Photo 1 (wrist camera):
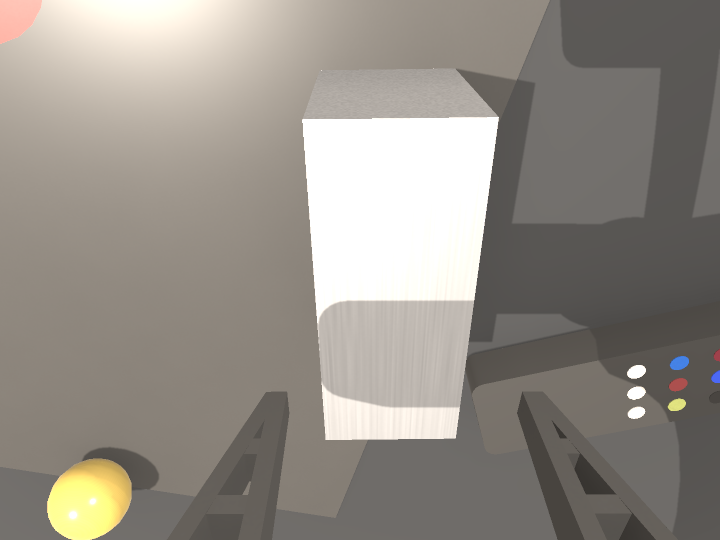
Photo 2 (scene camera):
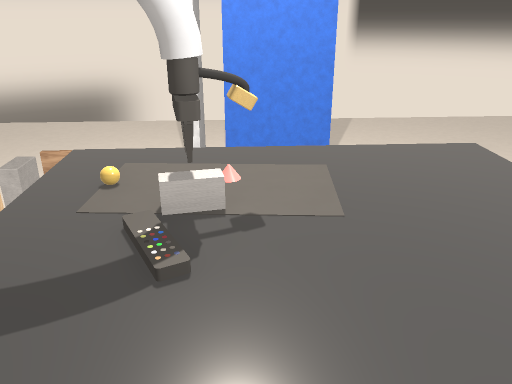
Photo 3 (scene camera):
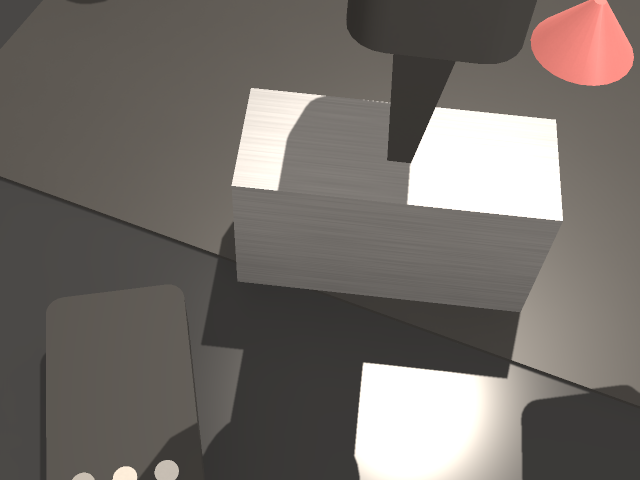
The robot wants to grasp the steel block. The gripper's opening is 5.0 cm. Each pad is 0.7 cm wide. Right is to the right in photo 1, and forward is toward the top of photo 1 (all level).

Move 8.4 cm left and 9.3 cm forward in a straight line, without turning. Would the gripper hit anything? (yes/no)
no
